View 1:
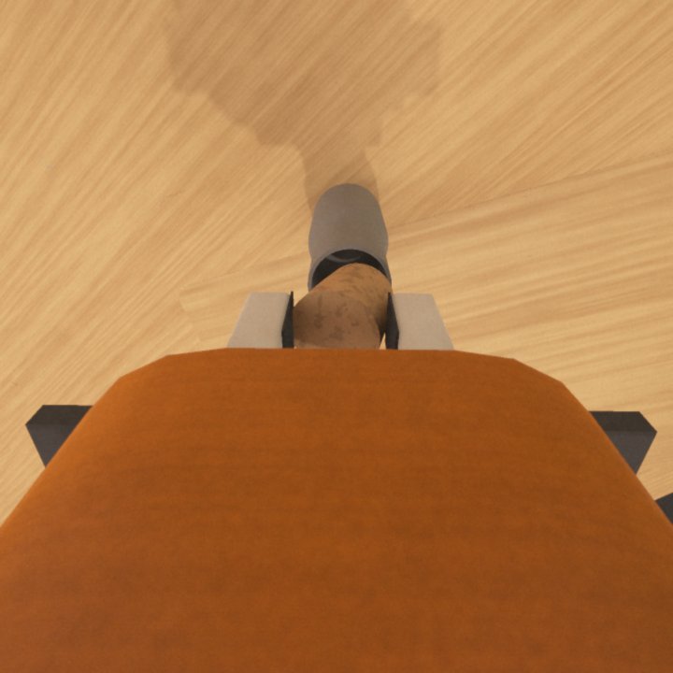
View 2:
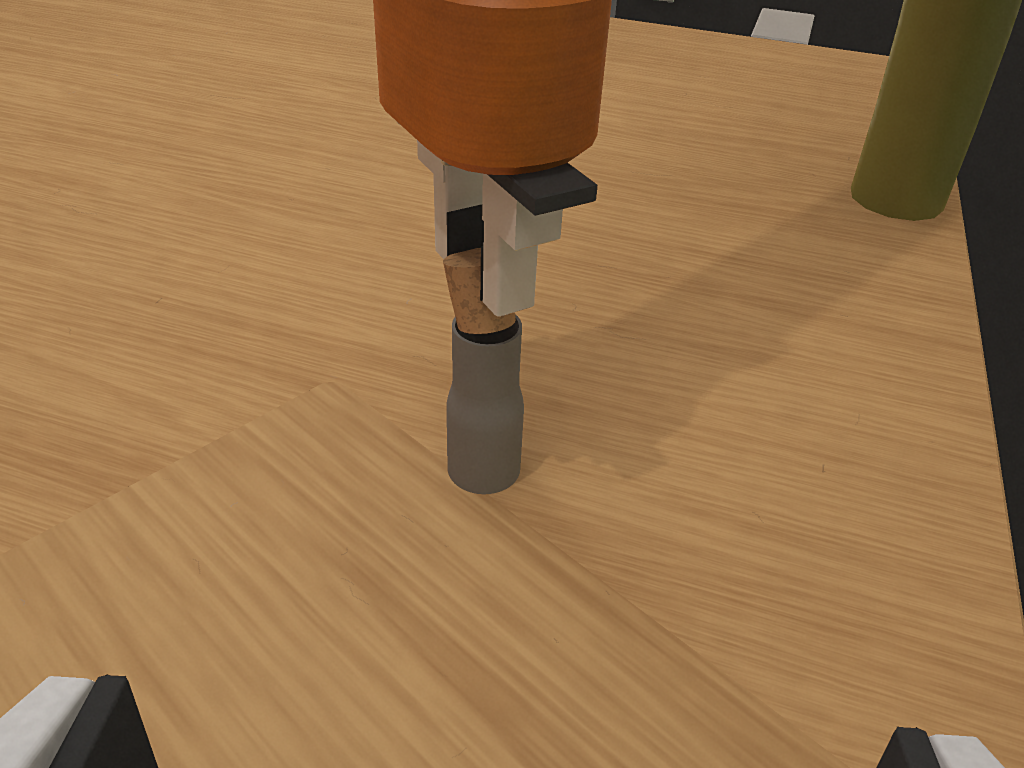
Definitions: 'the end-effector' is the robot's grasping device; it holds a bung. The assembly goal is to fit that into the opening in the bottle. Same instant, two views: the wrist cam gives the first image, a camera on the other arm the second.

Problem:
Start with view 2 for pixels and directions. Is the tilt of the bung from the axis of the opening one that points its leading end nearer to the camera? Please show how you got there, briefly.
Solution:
If it were straight, the bung would be seen about 54° from end-on
It's seen about 71° from end-on
Its rear end leans 71 - 54 = 17° further from the camera, so its leading end points nearer to the camera
So: Yes

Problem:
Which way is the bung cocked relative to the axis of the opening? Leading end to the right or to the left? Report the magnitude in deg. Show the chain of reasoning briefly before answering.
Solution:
Leading end at (486, 323)
20 mm back along its center line: (480, 272)
If it were straight, that would be at (487, 278)
The difference has a component of 7.8 px to the left
At about 2.72 px/mm, that's 7.8 / 2.72 = 2.9 mm
Its rear end leans asin(2.9 / 20) = 8° that way, so its leading end points to the right
So: Right, 8°

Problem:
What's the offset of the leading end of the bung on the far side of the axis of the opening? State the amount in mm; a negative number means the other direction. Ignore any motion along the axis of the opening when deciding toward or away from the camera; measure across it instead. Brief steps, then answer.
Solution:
View 2: leading end at (486, 323), opening at (487, 325)
View 1: leading end at (359, 296), opening at (349, 285)
Let g be the gap along the axis, d the offset away from view 2's camera, and s the offset to the right in view 2
s ≈ -0.2 mm
In view 2 it looks 0.6 mm out along the axis: 0.81 g + 0.58 d = 0.6
In view 1 it looks 3.2 mm across the axis (right is positive): -0.85 d + 0.52 s = 3.2
Solving: g = 3.5 mm, d = -3.9 mm
So: -3.9
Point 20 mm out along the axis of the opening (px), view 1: (350, 314)
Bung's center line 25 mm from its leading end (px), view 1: (334, 332)
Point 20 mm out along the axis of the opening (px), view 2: (488, 281)
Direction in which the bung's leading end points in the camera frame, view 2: [0.11, 0.91, 0.40]
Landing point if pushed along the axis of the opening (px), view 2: (486, 330)
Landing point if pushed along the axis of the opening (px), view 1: (359, 291)
